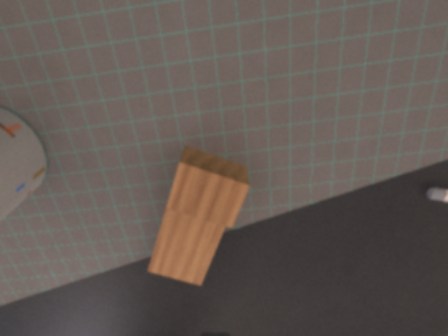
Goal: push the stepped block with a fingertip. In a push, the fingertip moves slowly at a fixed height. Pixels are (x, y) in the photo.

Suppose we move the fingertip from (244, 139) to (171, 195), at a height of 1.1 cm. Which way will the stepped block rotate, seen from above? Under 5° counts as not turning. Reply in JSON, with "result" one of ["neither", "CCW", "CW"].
{"result": "CCW"}

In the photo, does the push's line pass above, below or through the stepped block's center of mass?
Above it

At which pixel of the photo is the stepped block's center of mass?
(198, 212)
